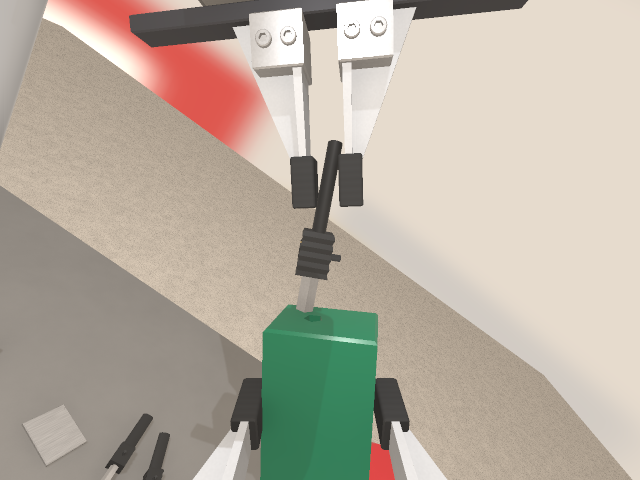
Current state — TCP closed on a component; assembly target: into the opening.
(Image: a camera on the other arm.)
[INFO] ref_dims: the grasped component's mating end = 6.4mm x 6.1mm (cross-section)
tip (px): (304, 309)
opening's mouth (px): (313, 318)
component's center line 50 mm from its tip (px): (328, 177)
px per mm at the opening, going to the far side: 1.0
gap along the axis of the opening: 1.0 mm
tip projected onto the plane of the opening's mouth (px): (304, 312)
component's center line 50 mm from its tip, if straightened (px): (308, 174)

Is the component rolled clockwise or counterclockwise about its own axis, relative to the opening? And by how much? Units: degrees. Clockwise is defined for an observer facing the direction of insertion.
Can't tell exactly from this view: probably between 3° counterclockwise and 31° counterclockwise. A closer look or another angle would help.

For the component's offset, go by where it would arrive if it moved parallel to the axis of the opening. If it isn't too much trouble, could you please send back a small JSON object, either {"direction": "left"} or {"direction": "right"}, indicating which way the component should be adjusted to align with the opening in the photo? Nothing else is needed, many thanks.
{"direction": "right"}

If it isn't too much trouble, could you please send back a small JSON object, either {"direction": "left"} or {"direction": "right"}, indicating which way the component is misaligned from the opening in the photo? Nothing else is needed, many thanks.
{"direction": "left"}

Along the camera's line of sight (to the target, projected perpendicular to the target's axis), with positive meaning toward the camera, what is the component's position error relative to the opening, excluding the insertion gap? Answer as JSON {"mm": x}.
{"mm": -6.0}
